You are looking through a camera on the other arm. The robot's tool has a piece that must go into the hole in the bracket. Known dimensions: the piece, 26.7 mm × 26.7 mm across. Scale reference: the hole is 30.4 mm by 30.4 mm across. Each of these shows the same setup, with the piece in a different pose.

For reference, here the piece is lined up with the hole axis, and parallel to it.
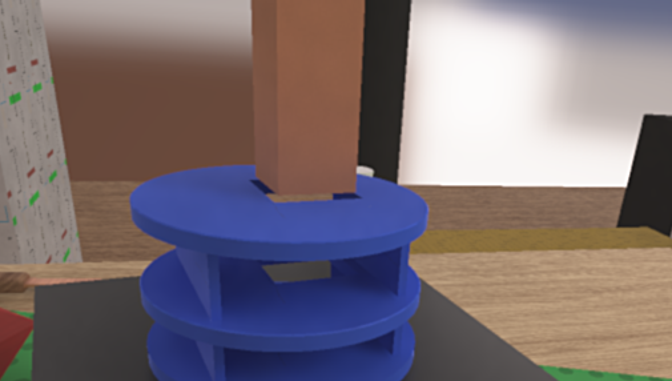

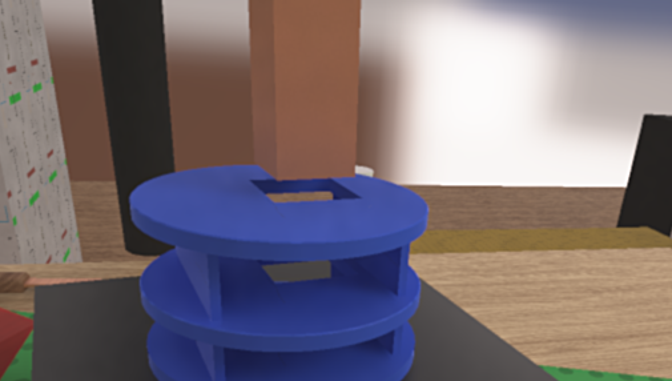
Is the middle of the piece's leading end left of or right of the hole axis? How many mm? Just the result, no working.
left, 0.4 mm
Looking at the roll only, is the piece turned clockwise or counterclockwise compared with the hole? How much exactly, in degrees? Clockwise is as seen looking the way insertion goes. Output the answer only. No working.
0°
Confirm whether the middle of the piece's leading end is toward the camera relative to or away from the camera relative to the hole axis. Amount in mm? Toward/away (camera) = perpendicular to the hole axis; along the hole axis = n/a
away, 1.3 mm
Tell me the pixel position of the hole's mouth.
(304, 189)
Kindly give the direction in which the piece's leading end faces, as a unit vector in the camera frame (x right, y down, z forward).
[-0.07, 0.89, 0.45]

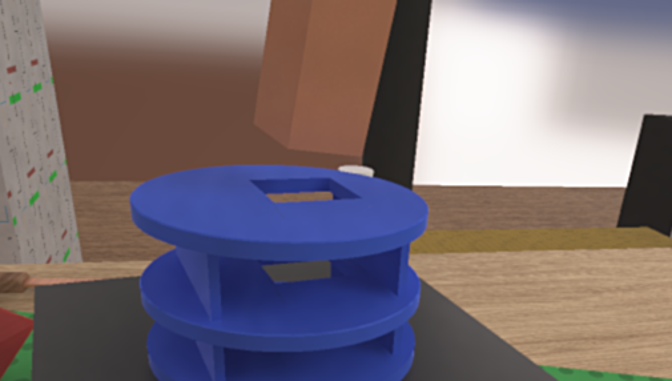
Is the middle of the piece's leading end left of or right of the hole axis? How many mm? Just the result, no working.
right, 0.8 mm
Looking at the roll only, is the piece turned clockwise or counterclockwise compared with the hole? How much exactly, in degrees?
counterclockwise, 7°
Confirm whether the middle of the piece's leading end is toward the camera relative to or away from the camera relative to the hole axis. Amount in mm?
toward, 2.2 mm
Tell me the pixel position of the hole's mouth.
(304, 189)
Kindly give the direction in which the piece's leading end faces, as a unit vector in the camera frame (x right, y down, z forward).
[-0.25, 0.86, 0.45]

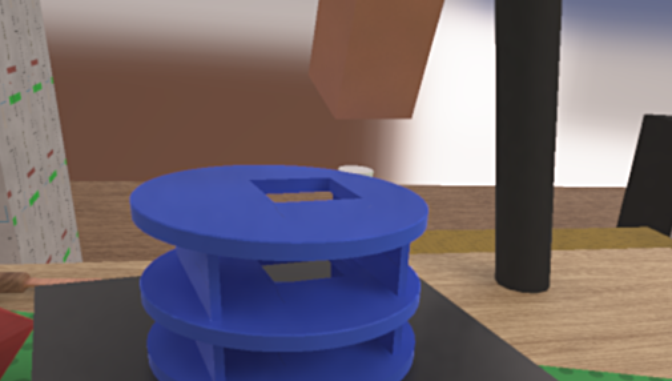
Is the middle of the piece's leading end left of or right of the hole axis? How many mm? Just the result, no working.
right, 17.5 mm
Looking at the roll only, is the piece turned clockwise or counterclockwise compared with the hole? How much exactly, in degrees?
0°
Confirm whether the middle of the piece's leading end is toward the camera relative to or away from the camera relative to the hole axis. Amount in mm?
away, 1.6 mm
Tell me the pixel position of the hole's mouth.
(304, 189)
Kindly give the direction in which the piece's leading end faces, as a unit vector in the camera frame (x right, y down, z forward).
[-0.24, 0.66, 0.71]

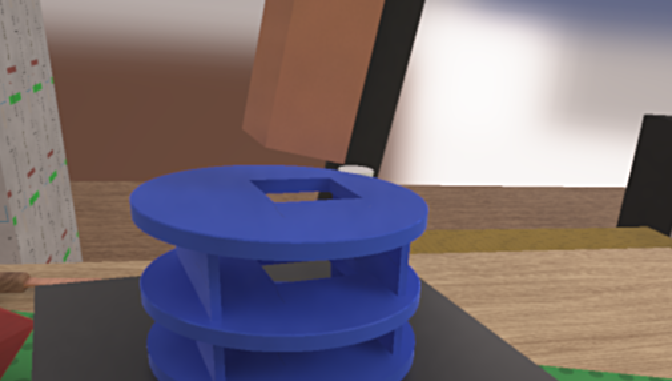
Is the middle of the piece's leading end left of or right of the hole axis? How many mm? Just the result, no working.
left, 4.2 mm
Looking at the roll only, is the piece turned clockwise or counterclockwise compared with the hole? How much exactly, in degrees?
counterclockwise, 1°
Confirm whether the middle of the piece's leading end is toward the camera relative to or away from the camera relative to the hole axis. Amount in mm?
toward, 1.2 mm
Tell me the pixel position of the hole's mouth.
(304, 189)
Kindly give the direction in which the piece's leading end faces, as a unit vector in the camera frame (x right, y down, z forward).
[-0.28, 0.89, 0.37]

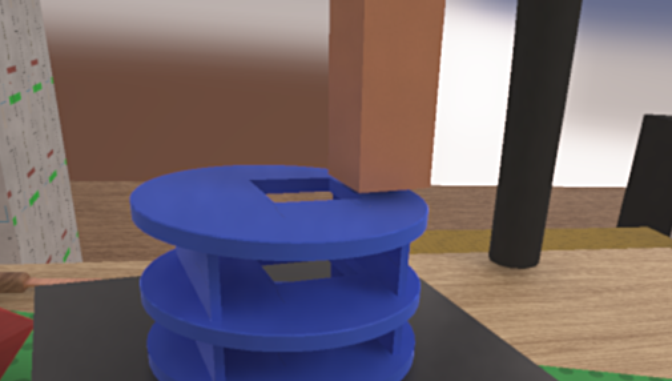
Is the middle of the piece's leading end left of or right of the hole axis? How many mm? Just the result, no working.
right, 25.3 mm
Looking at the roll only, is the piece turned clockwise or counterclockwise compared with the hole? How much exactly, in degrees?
0°
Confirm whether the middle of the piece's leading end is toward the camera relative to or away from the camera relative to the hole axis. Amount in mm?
away, 1.4 mm
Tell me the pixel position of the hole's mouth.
(304, 189)
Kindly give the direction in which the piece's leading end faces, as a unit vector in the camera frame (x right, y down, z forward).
[-0.06, 0.89, 0.45]

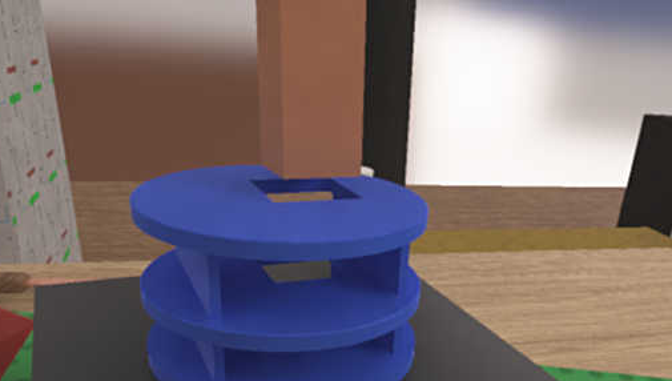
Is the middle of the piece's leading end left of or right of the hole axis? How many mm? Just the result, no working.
right, 1.9 mm
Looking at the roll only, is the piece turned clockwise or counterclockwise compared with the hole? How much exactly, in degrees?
clockwise, 1°
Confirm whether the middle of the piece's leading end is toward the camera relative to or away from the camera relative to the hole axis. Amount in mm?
away, 2.8 mm
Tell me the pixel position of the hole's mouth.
(304, 189)
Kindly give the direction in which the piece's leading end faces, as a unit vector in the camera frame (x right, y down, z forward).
[-0.06, 0.91, 0.40]

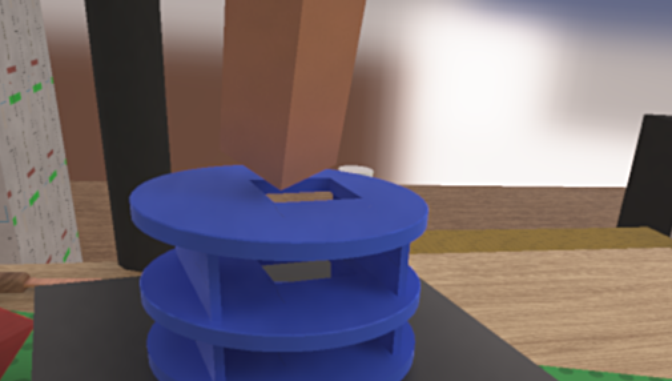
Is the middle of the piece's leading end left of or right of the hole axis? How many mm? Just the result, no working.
left, 8.3 mm
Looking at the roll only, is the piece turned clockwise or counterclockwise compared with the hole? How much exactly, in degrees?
counterclockwise, 30°
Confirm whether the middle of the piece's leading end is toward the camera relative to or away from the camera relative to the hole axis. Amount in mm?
toward, 2.9 mm
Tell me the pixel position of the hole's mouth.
(304, 189)
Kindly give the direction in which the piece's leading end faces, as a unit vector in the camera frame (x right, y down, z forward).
[-0.24, 0.68, 0.69]
